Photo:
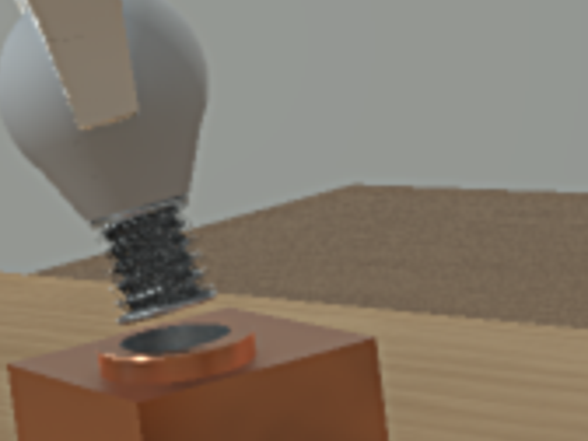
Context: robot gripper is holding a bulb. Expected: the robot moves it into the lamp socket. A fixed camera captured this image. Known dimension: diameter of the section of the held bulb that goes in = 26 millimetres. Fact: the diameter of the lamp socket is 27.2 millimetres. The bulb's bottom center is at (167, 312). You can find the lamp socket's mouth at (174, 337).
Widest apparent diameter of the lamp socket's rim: 112 px
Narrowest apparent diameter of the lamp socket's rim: 24 px
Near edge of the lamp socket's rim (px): (176, 349)
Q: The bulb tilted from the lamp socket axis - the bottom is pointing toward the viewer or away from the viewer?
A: Toward
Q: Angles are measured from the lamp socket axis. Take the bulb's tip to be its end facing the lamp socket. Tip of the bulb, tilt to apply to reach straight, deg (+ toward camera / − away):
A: -9°
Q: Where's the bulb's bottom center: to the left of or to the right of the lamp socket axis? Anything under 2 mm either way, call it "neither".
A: neither
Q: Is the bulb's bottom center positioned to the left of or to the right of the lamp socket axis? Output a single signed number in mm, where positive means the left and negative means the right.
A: 0.9
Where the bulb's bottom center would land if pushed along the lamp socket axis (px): (171, 338)
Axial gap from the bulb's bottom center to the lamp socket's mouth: 6.4 mm
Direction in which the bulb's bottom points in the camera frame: [0.28, 0.96, -0.08]
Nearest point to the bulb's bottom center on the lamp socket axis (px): (171, 311)
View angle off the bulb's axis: 88°
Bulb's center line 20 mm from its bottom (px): (145, 231)
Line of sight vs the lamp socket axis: 78°
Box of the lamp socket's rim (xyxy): [119, 323, 230, 351]
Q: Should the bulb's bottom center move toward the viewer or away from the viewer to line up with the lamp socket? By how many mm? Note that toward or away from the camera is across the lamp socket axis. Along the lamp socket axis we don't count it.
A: Hard to tell from this view: probably between 7.0 mm toward and 10.0 mm away. A closer look or another angle would help.
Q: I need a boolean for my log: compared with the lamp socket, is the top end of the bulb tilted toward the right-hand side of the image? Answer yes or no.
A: no
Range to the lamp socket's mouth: 51.5 cm
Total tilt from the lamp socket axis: 13°
